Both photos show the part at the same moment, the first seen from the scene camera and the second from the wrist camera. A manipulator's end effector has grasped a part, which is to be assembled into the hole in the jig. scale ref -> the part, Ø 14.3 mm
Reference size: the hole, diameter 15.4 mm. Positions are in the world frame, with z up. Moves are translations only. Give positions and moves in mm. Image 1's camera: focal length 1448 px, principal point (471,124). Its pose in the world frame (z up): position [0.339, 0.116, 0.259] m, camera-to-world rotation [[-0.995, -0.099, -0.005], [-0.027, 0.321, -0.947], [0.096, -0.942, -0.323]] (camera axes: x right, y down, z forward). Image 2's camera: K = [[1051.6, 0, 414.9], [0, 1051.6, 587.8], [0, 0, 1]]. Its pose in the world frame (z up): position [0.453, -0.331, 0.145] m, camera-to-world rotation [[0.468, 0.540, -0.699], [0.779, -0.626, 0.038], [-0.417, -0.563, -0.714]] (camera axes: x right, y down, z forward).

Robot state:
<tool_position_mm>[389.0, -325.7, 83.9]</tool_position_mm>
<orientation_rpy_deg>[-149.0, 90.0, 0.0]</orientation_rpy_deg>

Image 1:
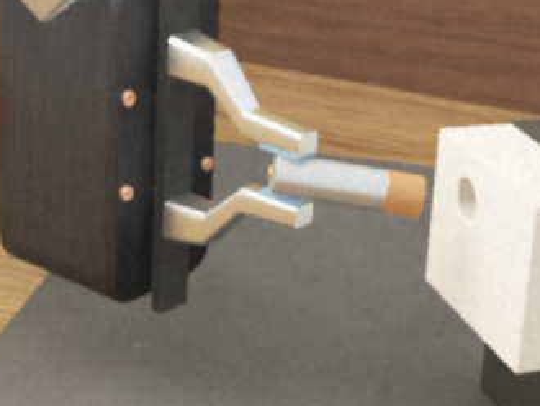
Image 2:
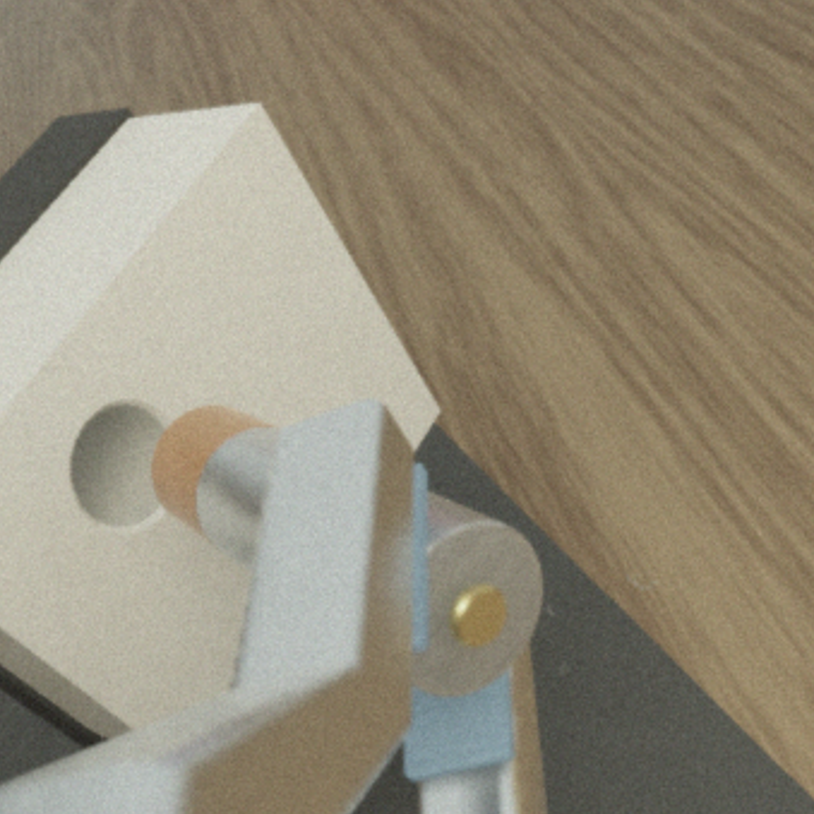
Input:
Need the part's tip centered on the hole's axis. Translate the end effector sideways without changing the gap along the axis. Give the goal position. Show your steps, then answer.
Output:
Now at [389.0, -325.7, 83.9]
Move by [0.3, -0.5, -2.7]
x: 389.0 + 0.3 = 389.3
y: -325.7 - 0.5 = -326.2
z: 83.9 - 2.7 = 81.2
So: [389.3, -326.2, 81.2]
